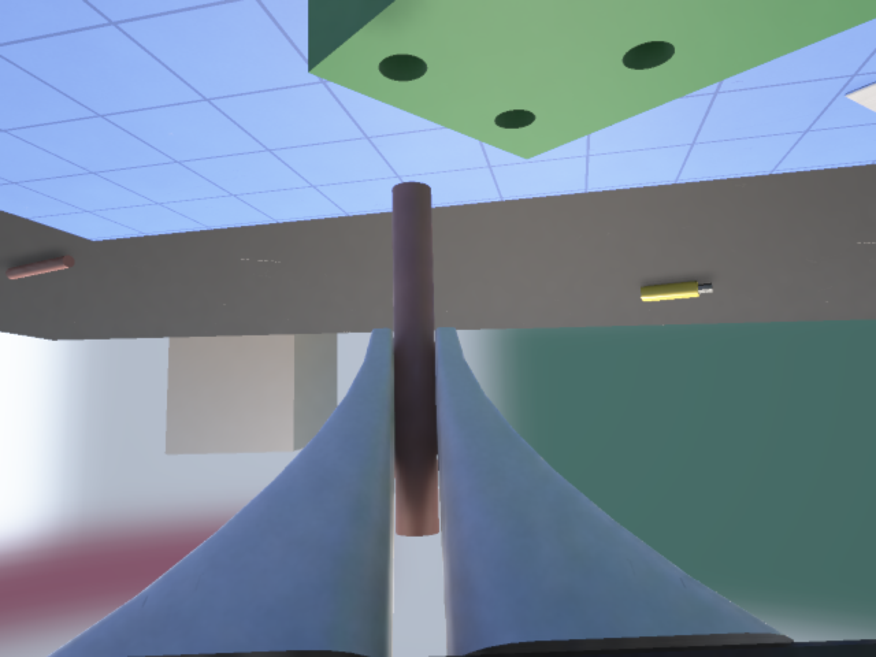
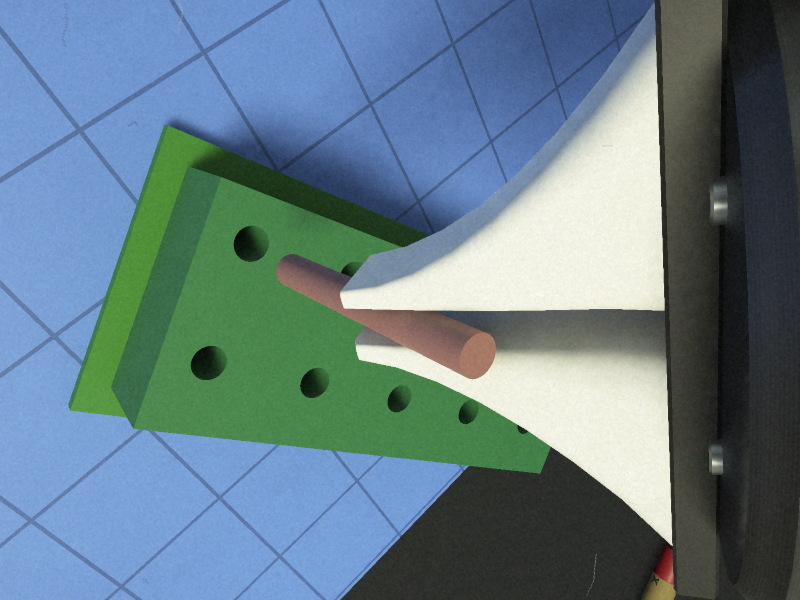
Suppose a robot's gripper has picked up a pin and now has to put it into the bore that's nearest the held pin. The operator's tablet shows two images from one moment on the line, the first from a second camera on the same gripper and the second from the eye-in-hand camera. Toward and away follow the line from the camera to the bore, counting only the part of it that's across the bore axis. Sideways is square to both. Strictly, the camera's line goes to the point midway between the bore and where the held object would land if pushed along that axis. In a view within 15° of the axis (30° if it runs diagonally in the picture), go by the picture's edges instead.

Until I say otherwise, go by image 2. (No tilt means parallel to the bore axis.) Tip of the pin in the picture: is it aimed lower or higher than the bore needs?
lower

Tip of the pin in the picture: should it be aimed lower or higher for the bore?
higher

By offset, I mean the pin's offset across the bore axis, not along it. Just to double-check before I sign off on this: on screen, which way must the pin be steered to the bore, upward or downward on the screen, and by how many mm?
Upward, 1.0 mm

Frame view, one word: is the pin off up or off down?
down
